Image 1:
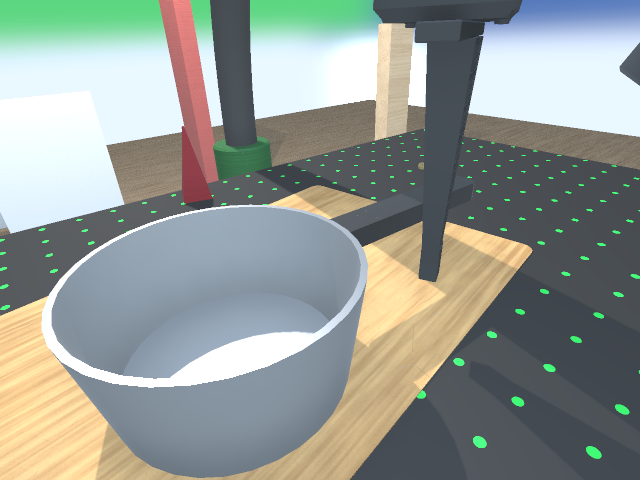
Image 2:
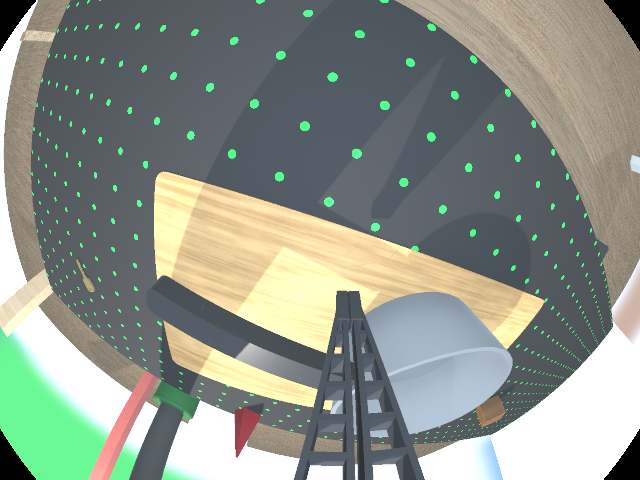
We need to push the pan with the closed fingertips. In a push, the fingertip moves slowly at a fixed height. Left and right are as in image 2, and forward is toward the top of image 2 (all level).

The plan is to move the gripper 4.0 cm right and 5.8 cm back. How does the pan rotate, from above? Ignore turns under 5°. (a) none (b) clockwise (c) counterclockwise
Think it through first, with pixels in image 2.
The push goes from (347, 297) to (396, 358).
In image 2, it goes mostly down.
The center of mass is at (409, 365). Projected to the push's height, it's at (413, 378).
The push's line passes through the center of mass.
Pushing down, through the center of mass, slides it with almost no turn.
Answer: a
